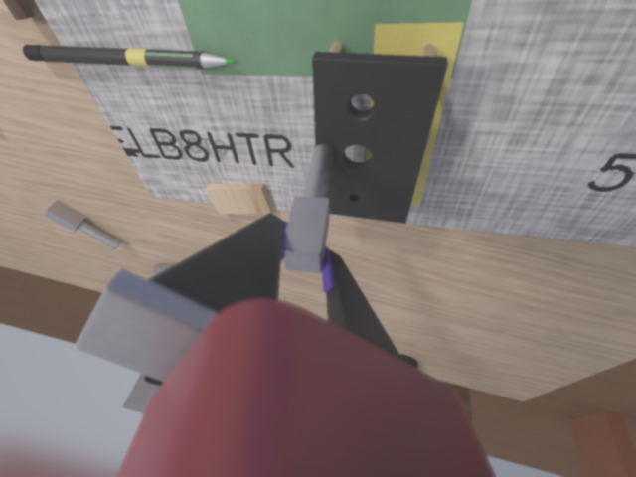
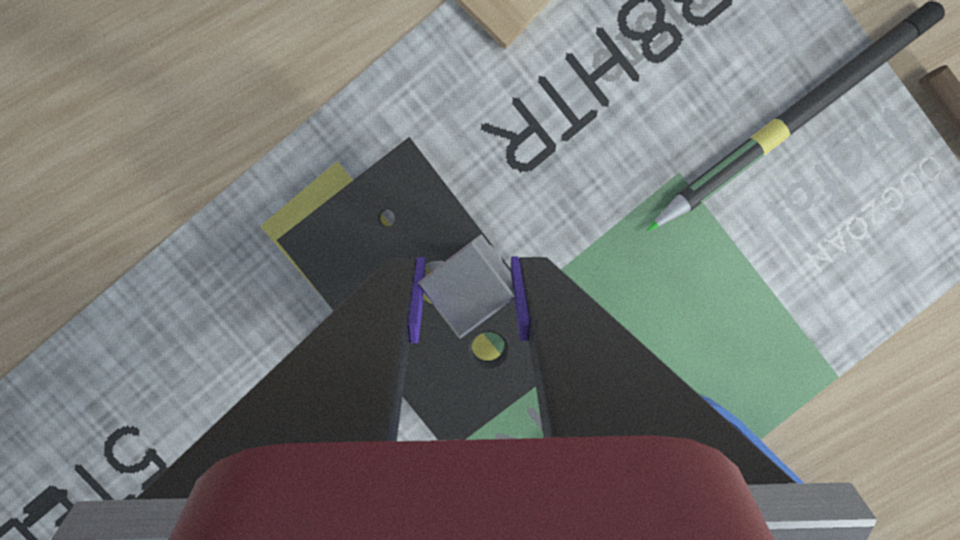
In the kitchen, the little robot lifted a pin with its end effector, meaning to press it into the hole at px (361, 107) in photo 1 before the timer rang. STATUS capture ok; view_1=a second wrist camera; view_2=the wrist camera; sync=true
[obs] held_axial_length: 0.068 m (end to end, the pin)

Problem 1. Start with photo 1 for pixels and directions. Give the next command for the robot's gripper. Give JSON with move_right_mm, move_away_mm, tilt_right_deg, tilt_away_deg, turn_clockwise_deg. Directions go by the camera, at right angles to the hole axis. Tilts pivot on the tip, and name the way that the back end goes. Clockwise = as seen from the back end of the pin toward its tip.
{"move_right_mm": 10.8, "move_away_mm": -27.2, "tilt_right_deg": -5, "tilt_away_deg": -2, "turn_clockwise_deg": 0}
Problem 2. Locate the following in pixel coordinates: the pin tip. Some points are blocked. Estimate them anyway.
(323, 152)
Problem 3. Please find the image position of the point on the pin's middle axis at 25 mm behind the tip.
(317, 185)
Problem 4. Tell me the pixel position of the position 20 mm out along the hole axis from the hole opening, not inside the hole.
(355, 131)
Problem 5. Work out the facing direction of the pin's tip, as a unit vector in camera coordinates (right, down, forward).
[0.14, -0.78, 0.61]
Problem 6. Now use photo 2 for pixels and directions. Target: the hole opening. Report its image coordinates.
(488, 349)
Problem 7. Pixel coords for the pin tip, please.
(485, 260)
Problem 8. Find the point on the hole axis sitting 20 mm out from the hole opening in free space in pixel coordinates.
(491, 365)
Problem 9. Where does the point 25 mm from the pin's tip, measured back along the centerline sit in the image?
(480, 268)
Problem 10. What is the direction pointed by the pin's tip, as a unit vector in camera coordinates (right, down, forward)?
[0.06, -0.10, 0.99]
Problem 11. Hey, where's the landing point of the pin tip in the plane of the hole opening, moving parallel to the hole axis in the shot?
(485, 260)
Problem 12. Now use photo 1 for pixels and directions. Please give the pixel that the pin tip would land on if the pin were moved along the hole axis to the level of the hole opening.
(324, 150)
